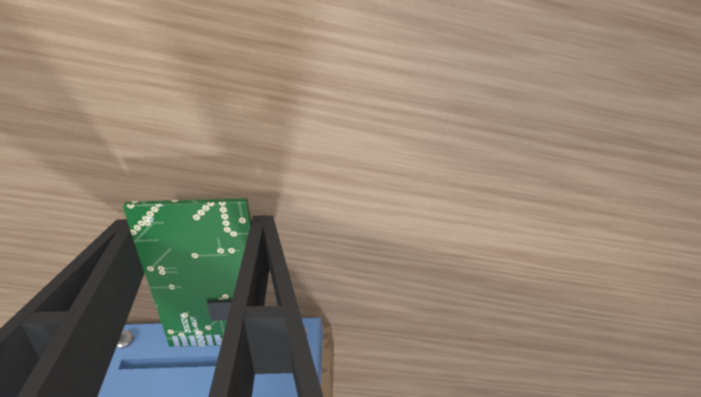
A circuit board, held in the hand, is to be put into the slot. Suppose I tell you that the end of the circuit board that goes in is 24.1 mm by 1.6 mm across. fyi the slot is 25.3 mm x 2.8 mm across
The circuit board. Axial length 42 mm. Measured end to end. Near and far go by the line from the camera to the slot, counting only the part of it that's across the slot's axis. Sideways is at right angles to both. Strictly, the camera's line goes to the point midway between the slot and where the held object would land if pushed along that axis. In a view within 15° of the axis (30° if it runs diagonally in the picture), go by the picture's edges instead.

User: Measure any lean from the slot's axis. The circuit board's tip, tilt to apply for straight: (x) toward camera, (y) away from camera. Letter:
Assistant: y
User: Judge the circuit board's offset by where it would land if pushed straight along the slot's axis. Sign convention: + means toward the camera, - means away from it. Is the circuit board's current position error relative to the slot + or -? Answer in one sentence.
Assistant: The error is +.
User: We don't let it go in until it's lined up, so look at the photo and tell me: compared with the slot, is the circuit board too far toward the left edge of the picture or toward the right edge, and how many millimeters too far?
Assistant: Toward the right edge, 12.6 mm
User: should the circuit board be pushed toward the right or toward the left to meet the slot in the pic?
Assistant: toward the left
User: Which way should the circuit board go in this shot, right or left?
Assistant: It should go left.
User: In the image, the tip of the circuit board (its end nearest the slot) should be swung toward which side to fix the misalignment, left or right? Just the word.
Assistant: right
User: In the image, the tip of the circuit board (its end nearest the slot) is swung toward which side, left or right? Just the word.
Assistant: left
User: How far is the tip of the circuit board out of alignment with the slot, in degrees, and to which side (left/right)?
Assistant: 7 degrees, left
